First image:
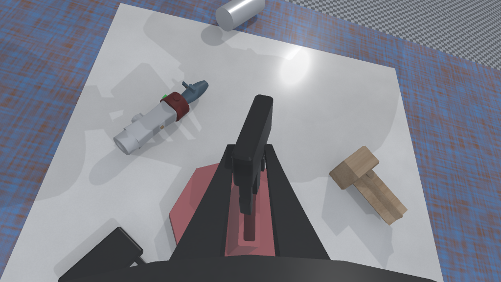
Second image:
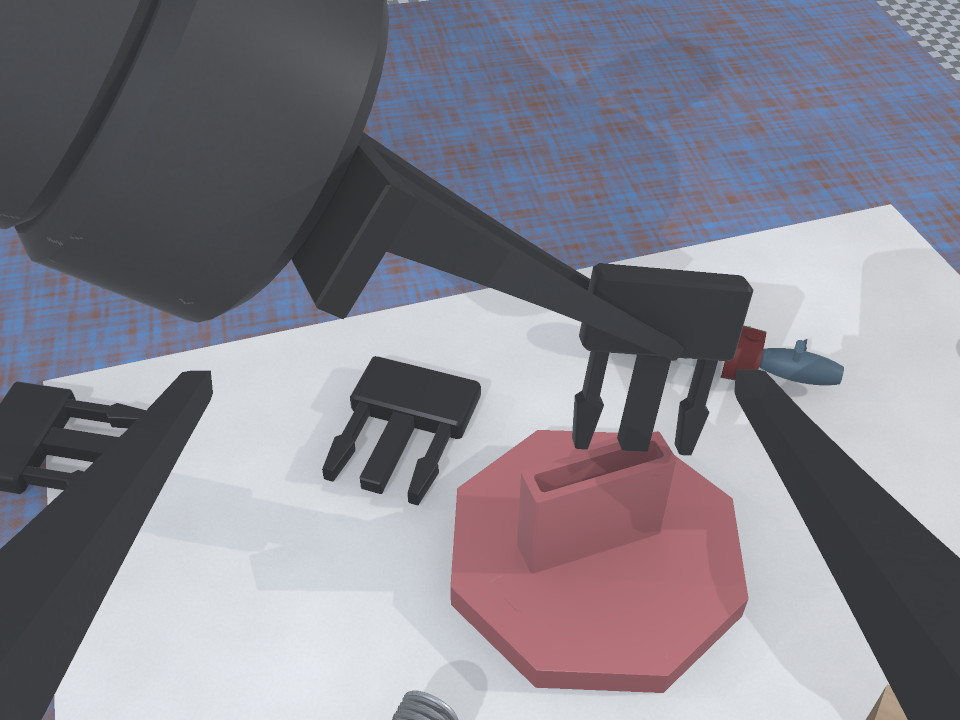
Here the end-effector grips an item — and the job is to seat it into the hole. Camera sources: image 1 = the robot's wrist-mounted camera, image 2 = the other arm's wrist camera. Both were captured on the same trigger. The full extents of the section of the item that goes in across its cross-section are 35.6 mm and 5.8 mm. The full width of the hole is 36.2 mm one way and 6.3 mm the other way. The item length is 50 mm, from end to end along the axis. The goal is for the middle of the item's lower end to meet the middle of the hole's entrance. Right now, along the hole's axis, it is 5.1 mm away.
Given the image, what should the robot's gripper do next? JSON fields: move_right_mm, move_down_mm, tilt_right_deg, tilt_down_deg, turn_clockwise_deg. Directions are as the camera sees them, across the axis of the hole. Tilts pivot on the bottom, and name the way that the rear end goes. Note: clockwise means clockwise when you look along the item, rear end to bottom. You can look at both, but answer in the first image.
{"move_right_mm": -0.6, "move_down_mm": 8.7, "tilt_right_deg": 13, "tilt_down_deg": 13, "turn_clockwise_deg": -16}
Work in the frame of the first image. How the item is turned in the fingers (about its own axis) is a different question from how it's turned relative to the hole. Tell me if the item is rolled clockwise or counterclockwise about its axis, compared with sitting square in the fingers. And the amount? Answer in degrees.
clockwise, 16 degrees
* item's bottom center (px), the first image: (253, 188)
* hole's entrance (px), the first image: (250, 206)
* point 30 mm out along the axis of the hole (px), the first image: (265, 188)
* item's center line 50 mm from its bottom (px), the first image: (254, 123)
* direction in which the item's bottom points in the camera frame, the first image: [0.00, 0.67, 0.74]
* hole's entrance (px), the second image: (599, 465)
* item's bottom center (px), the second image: (631, 446)
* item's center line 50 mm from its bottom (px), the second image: (674, 275)
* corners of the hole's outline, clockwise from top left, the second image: (532, 475), (654, 439), (665, 456), (541, 493)
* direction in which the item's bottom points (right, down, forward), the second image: [-0.14, 0.87, 0.47]
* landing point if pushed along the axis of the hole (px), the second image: (629, 458)
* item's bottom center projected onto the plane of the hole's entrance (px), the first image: (251, 191)
